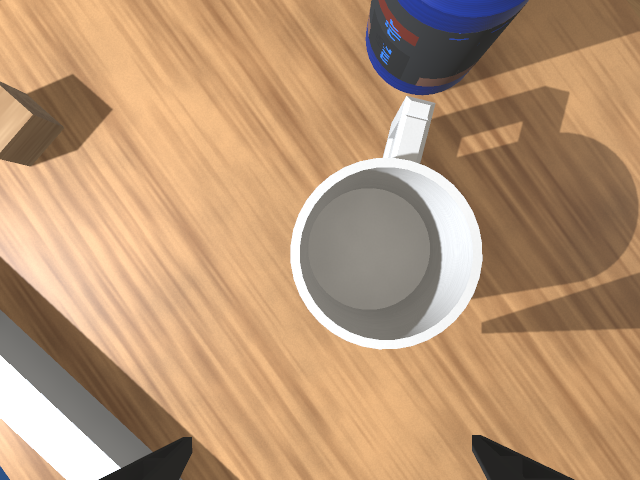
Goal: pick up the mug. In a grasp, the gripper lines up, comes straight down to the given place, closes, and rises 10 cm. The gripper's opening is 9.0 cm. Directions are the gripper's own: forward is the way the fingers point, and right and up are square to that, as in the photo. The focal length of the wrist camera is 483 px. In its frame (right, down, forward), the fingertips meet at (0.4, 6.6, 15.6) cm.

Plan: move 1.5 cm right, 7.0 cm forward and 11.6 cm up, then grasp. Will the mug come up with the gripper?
Yes.

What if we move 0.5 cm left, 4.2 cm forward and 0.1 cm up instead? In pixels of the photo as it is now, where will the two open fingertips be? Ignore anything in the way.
(209, 399) and (429, 397)

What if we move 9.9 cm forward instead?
(245, 364) and (415, 362)

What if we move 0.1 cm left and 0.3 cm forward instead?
(191, 440) and (464, 438)
